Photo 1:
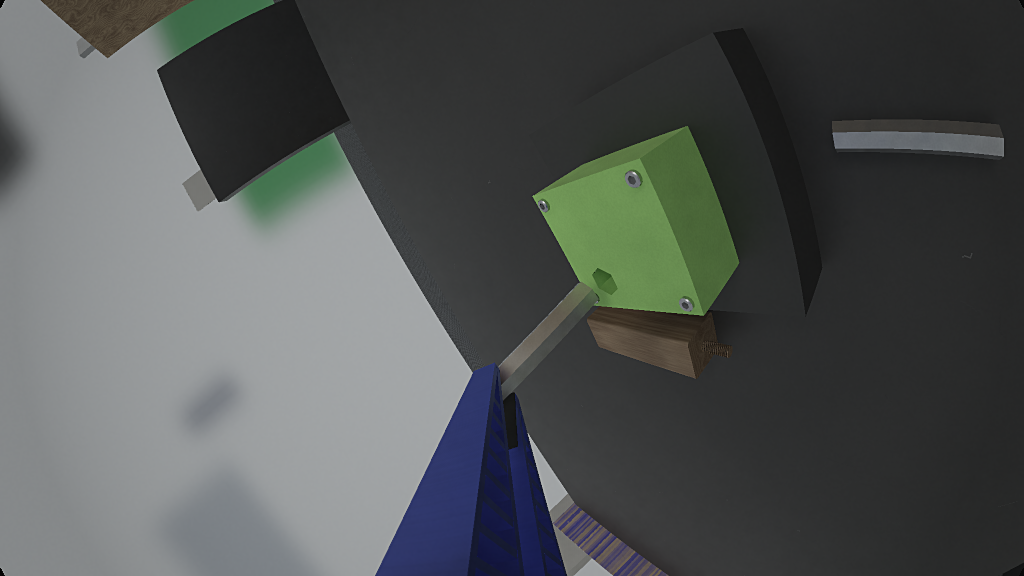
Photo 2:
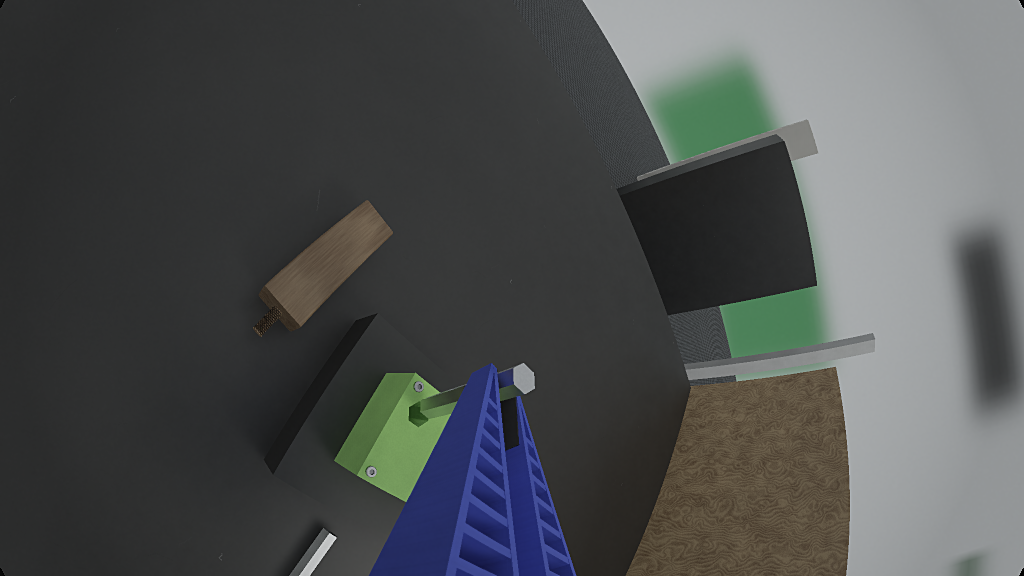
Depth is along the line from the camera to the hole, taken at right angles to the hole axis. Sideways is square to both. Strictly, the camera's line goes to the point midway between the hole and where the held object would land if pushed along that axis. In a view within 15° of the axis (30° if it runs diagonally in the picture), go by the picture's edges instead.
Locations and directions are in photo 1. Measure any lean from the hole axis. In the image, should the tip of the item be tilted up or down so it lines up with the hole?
down
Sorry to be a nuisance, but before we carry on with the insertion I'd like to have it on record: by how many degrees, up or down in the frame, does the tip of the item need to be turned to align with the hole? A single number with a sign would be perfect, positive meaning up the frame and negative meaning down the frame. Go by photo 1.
-5°
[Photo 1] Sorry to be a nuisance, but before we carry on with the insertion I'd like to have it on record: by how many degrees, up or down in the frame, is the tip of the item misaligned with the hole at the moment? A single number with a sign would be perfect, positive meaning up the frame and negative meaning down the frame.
+5°
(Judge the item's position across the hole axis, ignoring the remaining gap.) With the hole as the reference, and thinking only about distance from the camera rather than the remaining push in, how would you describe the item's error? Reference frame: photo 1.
Further from the camera than the target
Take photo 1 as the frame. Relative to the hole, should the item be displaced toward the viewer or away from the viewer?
Toward the viewer
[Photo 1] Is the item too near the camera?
No
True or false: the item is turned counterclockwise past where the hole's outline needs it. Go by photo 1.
False
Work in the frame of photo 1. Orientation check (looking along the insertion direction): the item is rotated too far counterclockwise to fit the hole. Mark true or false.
False
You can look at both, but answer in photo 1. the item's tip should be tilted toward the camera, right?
no
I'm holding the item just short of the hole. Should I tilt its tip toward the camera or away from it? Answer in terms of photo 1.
Away from the camera.
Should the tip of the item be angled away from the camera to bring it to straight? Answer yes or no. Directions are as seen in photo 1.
yes
